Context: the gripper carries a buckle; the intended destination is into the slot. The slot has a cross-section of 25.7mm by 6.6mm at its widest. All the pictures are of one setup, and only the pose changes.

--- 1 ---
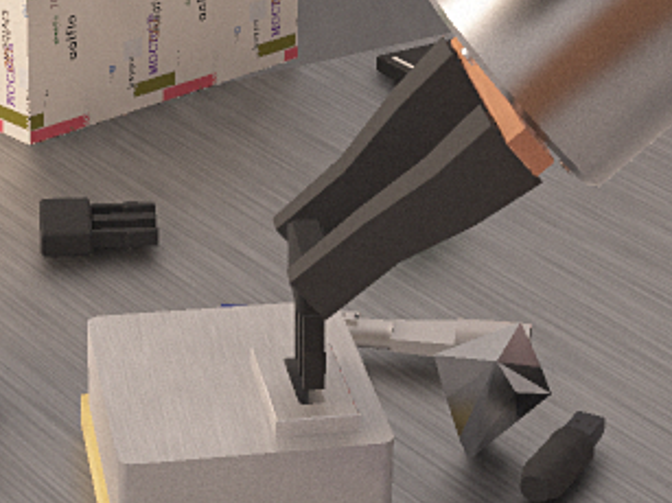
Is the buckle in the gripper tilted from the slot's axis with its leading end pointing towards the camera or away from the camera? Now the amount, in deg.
towards, 4°
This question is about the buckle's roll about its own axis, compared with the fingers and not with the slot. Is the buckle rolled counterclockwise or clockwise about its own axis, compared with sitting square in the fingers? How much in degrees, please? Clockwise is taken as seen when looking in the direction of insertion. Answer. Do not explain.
0°
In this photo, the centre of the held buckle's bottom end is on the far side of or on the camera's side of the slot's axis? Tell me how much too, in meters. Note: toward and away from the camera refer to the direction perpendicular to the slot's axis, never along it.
far side, 0.002 m
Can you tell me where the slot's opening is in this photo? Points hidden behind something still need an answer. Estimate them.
(304, 380)
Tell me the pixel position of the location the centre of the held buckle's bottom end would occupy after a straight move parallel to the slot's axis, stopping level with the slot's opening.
(309, 376)

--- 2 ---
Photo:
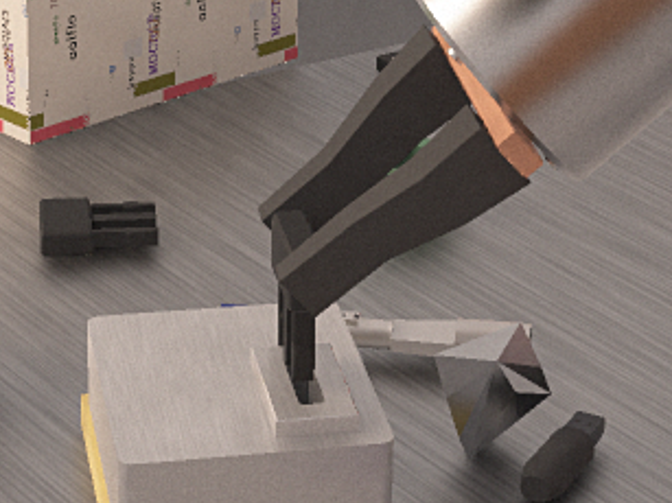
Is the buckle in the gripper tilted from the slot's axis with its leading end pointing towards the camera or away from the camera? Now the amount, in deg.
0°
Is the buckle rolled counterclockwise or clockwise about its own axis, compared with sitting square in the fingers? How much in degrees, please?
counterclockwise, 3°
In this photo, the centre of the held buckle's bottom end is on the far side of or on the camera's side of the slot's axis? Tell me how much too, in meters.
far side, 0.010 m
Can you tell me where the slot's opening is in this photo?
(304, 380)
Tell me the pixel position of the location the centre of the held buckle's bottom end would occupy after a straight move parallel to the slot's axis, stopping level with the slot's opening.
(295, 361)

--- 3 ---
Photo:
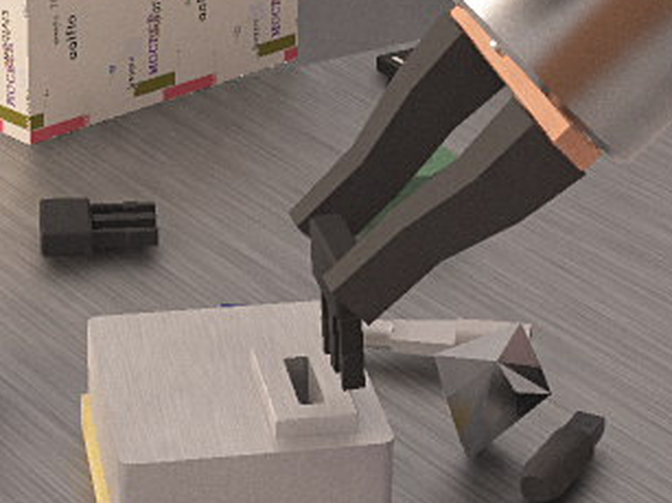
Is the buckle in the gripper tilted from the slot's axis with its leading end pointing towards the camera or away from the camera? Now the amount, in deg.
away, 1°
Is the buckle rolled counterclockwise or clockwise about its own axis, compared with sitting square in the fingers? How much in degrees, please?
0°
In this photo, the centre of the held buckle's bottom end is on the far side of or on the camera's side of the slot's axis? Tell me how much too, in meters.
camera's side, 0.009 m
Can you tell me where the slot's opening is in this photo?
(304, 380)
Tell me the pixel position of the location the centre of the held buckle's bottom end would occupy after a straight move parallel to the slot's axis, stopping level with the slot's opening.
(343, 397)

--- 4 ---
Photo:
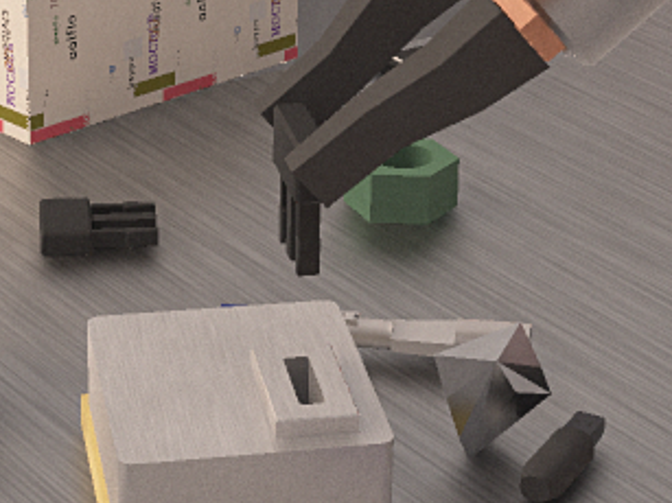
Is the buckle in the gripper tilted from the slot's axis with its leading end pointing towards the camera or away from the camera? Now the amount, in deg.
0°
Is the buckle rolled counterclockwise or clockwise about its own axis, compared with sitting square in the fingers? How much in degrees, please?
0°
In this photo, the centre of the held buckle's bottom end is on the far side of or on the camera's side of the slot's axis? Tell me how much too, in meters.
far side, 0.009 m
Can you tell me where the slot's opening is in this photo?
(304, 380)
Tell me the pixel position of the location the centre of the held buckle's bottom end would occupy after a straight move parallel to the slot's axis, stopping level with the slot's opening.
(297, 364)

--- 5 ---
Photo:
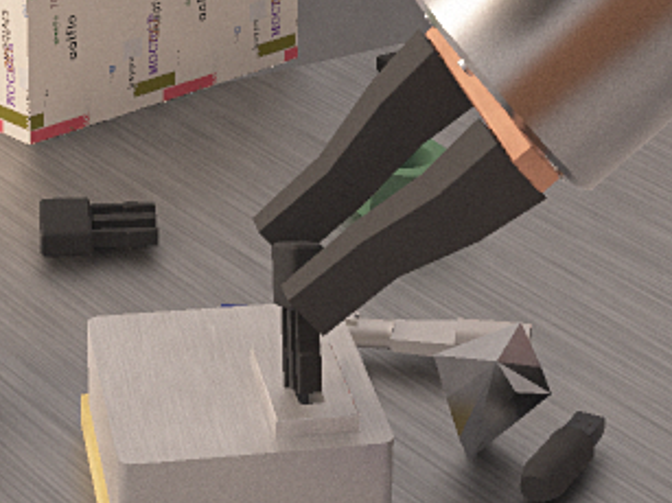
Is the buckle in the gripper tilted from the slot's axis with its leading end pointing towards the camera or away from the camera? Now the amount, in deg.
towards, 23°
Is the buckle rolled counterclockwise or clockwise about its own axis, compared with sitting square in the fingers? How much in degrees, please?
0°
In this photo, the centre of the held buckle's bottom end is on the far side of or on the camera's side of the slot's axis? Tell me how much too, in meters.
camera's side, 0.014 m
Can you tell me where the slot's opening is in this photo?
(304, 380)
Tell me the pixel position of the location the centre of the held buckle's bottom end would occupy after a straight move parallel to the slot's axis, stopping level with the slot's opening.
(302, 406)

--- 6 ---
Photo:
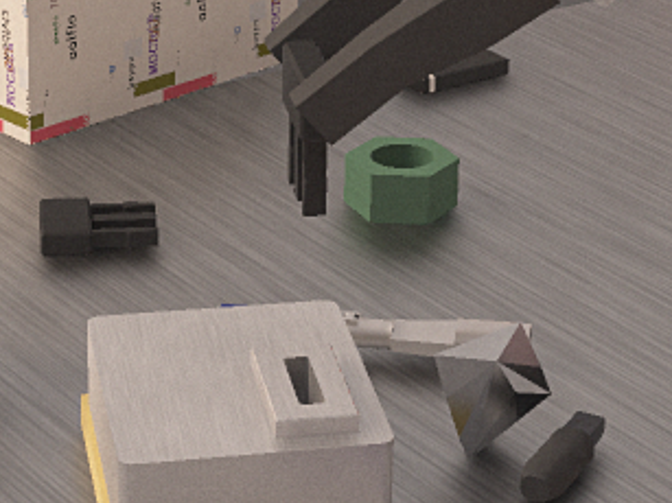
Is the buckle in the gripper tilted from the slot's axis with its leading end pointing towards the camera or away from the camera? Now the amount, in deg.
0°
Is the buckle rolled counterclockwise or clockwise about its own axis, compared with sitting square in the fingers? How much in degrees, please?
0°
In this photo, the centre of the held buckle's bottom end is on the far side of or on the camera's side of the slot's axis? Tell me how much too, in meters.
0.000 m
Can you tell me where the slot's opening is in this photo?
(304, 380)
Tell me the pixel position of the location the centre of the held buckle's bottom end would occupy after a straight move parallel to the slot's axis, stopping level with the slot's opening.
(304, 380)

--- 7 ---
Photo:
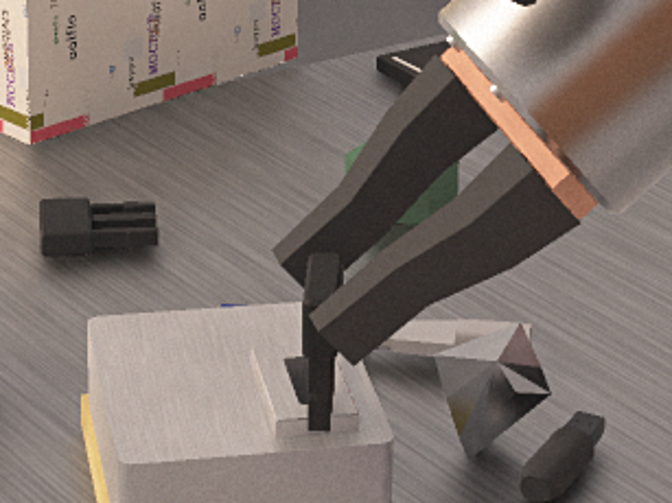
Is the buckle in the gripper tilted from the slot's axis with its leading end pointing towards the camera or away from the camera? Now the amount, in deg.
0°
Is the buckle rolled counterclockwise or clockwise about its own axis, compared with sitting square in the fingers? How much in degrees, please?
clockwise, 17°
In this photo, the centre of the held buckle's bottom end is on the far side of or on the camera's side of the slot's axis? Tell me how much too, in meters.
camera's side, 0.016 m
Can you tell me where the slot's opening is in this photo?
(304, 380)
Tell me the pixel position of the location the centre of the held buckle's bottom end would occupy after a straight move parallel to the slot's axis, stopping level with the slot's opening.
(321, 411)

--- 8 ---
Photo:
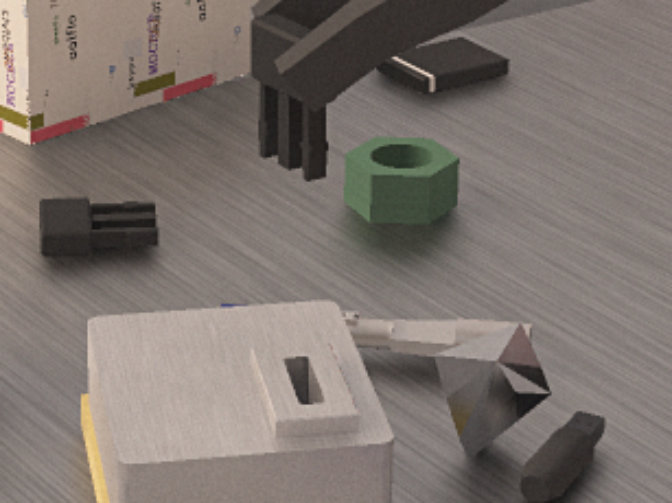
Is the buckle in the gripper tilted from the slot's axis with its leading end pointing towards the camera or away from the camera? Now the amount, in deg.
towards, 3°
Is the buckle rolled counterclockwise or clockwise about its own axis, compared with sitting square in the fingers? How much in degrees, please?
counterclockwise, 24°
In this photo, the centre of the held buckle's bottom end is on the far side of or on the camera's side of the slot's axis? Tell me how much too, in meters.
far side, 0.017 m
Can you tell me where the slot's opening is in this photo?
(304, 380)
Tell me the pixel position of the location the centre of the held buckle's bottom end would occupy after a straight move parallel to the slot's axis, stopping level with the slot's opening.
(290, 349)
